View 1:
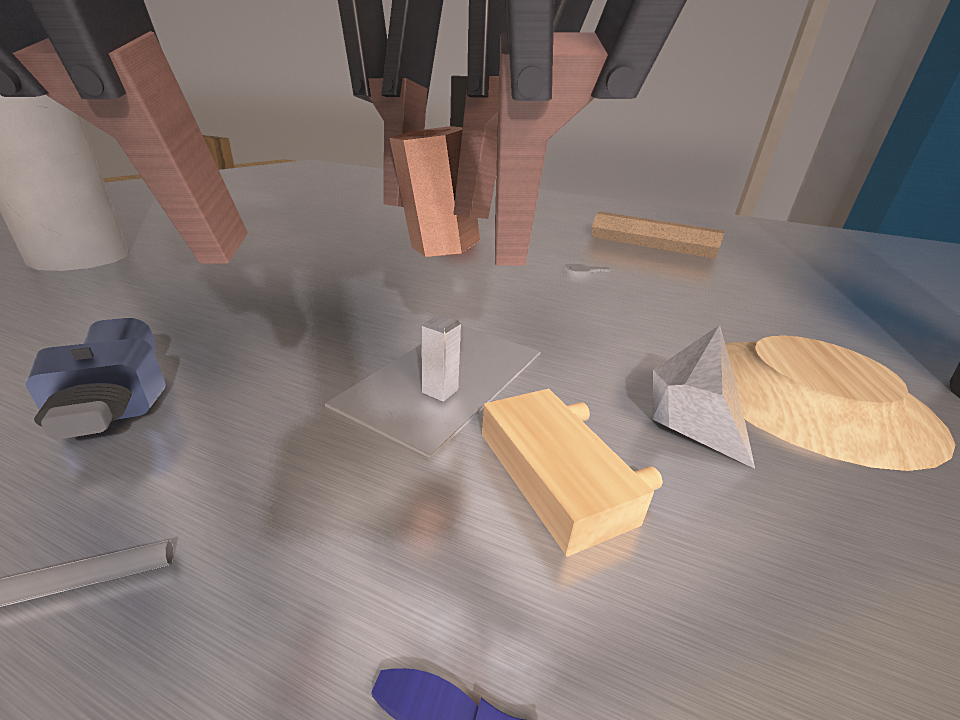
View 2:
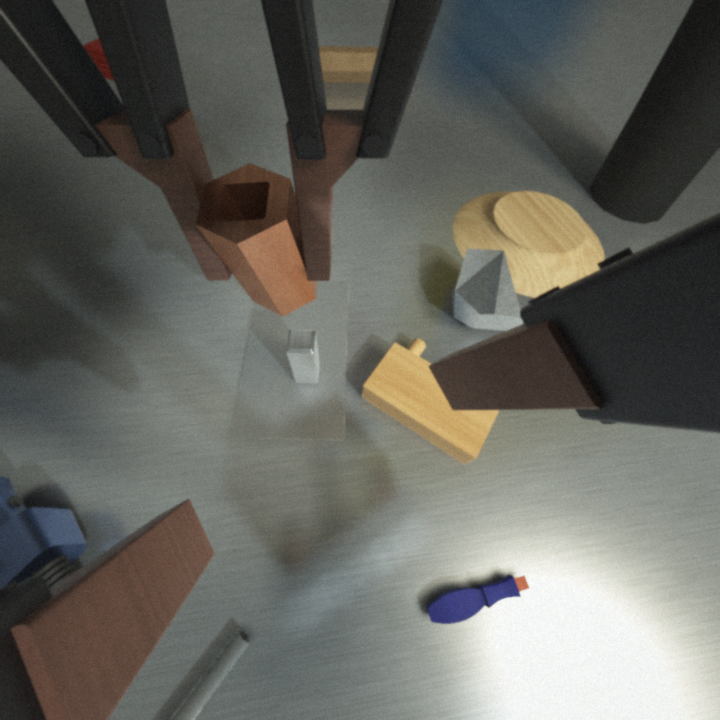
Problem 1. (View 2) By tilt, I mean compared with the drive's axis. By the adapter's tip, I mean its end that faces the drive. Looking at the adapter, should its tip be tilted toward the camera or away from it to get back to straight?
toward
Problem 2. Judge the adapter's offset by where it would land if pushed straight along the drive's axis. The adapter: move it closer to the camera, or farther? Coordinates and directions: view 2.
Closer
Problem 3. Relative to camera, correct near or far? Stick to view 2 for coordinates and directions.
Near
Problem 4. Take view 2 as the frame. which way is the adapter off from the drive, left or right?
left
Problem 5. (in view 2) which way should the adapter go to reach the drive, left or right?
right
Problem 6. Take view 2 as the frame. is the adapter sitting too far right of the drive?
no
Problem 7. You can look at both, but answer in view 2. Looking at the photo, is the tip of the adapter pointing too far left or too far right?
It's pointing too far right.
